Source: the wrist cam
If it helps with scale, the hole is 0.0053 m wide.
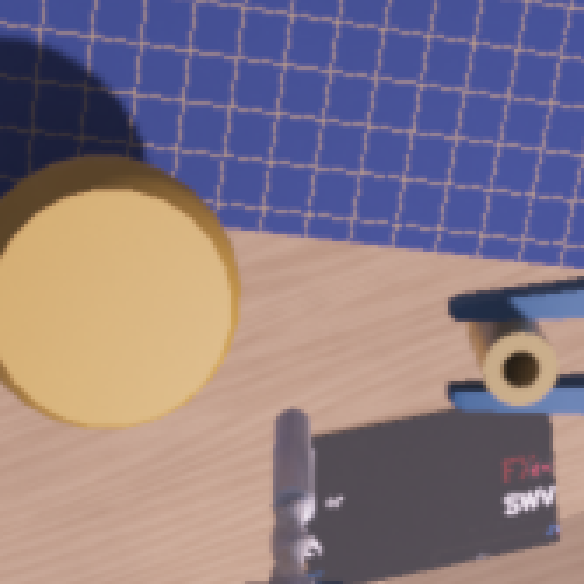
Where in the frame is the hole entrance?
[520, 369]

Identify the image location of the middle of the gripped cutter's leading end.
[292, 424]

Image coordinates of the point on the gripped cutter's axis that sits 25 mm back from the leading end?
[292, 485]

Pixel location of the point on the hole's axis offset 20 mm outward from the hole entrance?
[540, 410]

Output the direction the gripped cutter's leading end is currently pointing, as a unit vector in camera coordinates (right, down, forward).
[-0.03, -0.38, 0.93]

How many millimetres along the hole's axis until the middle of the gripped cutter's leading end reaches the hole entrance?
9.1 mm

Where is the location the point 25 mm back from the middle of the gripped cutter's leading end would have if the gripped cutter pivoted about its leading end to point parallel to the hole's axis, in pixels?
[292, 485]

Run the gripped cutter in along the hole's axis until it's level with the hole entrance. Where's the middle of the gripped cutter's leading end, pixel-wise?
[292, 405]

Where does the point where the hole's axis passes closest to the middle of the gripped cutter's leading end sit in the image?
[529, 387]

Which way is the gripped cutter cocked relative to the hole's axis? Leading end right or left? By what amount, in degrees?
0.0°

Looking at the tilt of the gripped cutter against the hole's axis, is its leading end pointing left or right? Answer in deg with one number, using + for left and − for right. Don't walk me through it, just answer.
0.0

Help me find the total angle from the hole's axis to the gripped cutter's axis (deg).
0.0°
